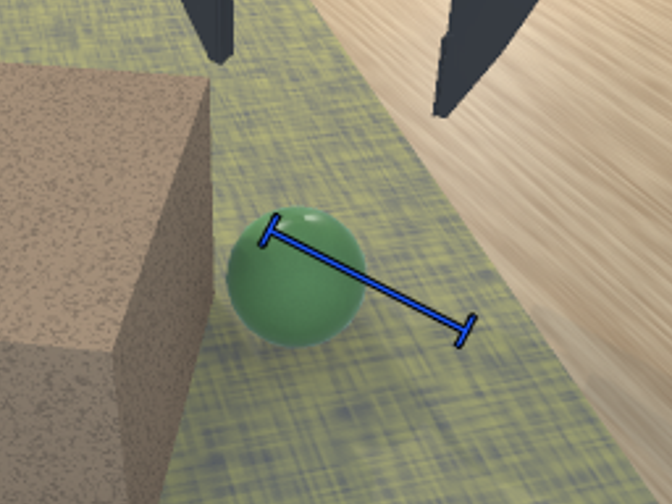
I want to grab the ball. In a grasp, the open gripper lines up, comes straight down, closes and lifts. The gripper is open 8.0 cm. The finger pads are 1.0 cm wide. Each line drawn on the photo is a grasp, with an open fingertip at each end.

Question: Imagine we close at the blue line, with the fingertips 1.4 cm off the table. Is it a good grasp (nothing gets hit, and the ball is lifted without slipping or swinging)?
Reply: No.
